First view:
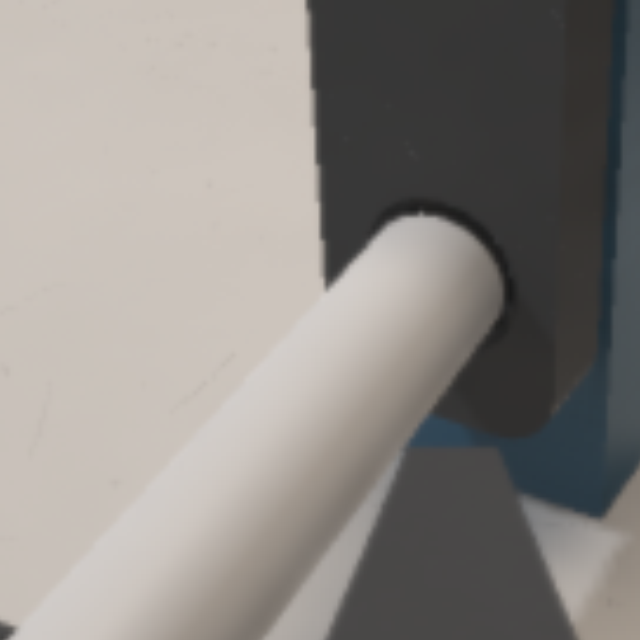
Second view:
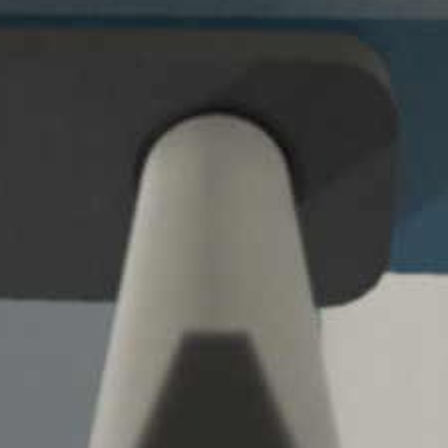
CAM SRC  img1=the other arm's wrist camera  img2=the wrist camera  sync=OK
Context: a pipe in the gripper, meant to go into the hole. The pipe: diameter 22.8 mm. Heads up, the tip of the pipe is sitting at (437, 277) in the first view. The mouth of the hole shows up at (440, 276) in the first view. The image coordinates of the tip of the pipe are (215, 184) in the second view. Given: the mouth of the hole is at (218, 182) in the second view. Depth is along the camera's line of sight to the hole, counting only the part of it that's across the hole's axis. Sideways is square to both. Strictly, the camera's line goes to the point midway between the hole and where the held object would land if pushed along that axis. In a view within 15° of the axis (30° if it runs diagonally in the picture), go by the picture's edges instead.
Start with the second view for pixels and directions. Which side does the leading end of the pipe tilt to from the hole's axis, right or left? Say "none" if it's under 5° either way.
none
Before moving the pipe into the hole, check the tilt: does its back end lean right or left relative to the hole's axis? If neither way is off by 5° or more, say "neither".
neither
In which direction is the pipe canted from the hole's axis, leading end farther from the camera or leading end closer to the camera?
Farther
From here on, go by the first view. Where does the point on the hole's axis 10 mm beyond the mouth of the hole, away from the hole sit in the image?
(408, 307)
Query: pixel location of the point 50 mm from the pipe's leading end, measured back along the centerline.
(271, 480)
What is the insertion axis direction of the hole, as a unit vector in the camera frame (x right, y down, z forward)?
[0.49, -0.42, 0.76]
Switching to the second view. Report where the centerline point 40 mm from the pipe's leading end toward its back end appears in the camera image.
(215, 299)
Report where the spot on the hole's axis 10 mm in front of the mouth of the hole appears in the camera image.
(215, 209)
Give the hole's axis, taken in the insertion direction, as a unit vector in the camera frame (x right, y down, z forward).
[0.06, -0.37, 0.93]
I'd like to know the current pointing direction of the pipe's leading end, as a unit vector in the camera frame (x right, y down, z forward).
[0.00, -0.30, 0.95]
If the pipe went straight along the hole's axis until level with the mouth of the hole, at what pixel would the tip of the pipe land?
(216, 181)
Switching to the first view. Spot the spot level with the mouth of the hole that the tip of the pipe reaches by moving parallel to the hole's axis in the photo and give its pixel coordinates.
(440, 274)
